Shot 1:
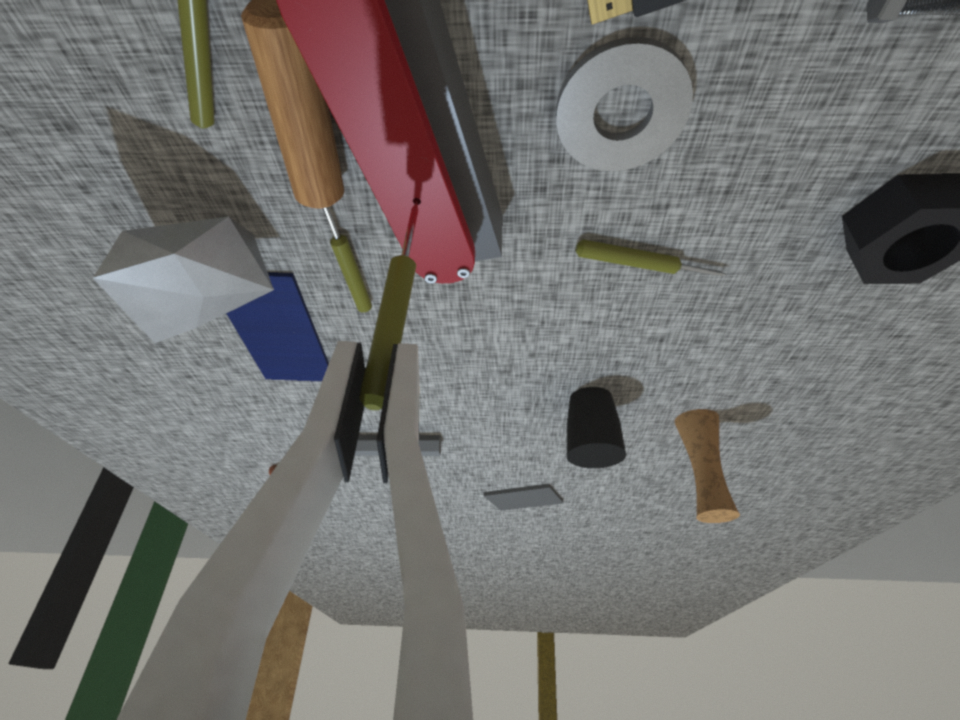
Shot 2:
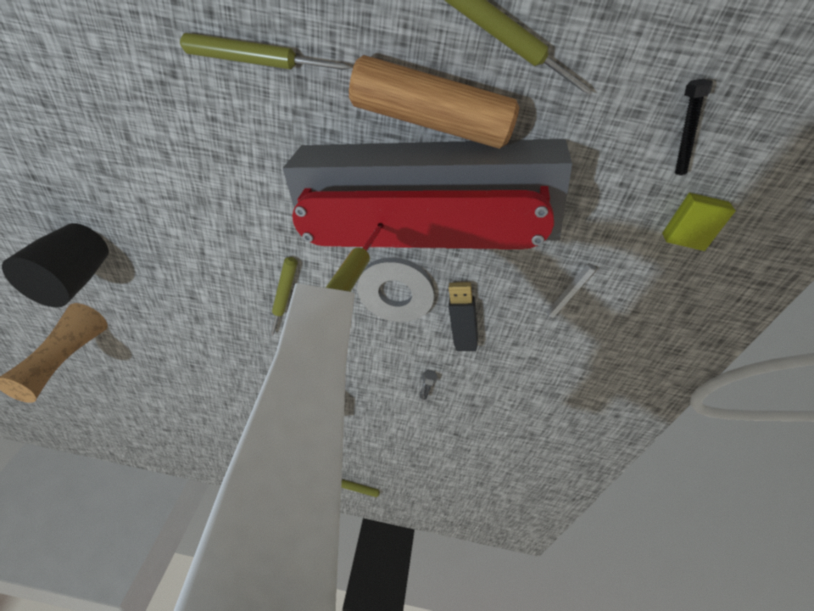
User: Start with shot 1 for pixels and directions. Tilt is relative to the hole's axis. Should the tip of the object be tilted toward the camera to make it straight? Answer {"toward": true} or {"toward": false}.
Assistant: {"toward": false}
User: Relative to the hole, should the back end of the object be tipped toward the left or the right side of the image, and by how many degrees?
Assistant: Toward the right side, 2 degrees
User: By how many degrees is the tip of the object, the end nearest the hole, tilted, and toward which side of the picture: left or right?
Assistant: 2° to the right
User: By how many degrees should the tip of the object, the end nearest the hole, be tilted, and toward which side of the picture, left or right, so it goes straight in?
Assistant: 2° to the left
